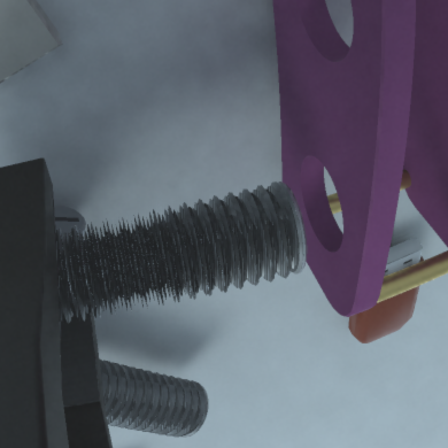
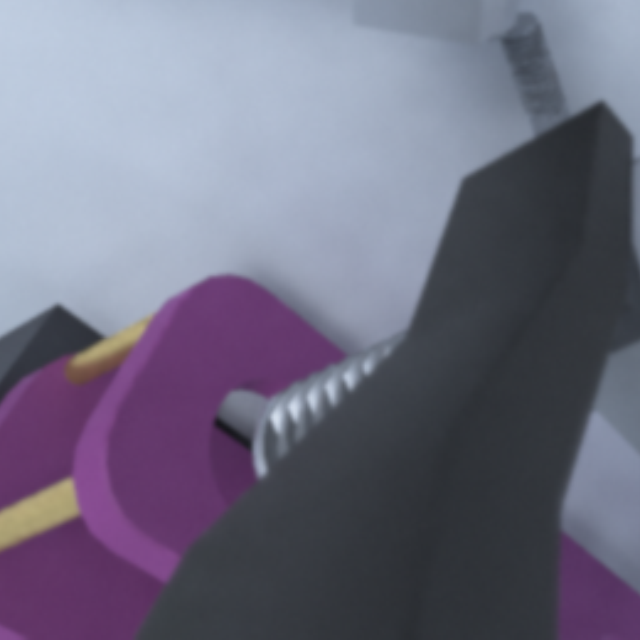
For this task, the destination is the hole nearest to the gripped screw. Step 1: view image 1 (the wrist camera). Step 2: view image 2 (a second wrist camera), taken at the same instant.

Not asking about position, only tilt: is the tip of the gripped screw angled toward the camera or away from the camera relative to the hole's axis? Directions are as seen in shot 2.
Toward
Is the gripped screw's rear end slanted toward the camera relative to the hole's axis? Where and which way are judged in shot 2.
No
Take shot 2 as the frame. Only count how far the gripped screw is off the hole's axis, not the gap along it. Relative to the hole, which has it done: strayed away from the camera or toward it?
toward
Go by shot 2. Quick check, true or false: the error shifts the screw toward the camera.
True
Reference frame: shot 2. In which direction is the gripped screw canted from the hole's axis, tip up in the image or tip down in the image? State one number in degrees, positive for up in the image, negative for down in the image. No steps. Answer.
-1
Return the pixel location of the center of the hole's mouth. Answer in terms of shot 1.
x=320, y=204
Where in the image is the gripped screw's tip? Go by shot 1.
x=291, y=227
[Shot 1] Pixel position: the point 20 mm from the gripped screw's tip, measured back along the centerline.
x=198, y=249
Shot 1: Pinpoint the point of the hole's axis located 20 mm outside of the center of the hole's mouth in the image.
x=234, y=231
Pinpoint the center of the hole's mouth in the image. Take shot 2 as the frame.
x=271, y=449
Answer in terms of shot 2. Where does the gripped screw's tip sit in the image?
x=305, y=455
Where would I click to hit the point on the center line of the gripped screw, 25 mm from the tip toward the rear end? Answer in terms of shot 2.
x=444, y=391
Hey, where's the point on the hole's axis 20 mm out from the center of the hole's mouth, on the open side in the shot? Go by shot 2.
x=371, y=405
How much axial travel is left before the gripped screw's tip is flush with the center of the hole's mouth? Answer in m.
0.0087 m
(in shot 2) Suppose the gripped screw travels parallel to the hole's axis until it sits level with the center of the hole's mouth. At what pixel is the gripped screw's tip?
x=262, y=474
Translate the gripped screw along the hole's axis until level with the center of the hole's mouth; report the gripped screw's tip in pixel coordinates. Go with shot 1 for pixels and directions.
x=328, y=214
